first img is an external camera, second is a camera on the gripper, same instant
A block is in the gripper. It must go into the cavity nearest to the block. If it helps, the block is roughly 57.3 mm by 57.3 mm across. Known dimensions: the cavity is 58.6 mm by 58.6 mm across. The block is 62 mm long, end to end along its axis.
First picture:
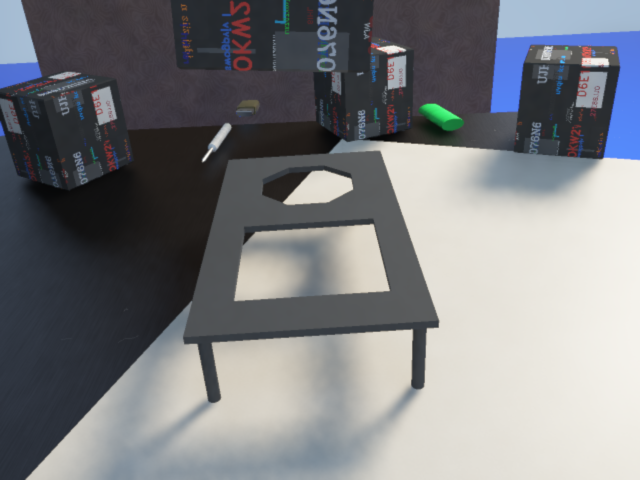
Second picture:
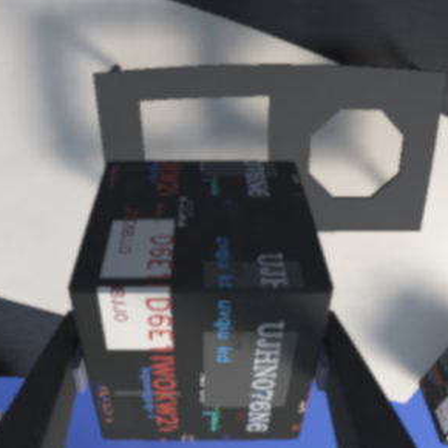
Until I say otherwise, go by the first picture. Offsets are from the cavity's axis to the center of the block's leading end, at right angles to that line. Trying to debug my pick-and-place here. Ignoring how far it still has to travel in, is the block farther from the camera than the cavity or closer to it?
Closer
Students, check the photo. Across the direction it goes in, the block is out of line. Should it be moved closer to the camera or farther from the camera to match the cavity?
Farther
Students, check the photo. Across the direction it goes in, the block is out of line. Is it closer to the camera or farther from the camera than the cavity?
Closer
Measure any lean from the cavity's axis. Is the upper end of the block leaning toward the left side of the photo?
No
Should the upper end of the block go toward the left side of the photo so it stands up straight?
Yes
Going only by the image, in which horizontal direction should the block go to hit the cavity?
Rightward
